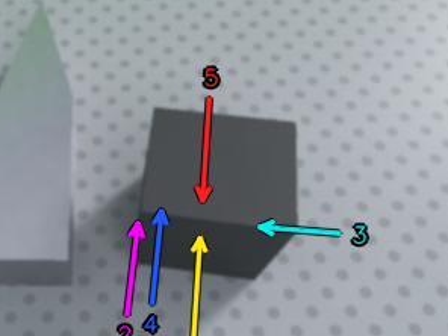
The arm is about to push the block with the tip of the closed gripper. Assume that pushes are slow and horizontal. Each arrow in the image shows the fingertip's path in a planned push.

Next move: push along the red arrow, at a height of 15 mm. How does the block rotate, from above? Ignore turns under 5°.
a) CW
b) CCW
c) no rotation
c

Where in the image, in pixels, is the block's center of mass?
[207, 198]

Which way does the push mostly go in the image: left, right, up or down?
down

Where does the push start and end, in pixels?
From [209, 98] to [202, 200]
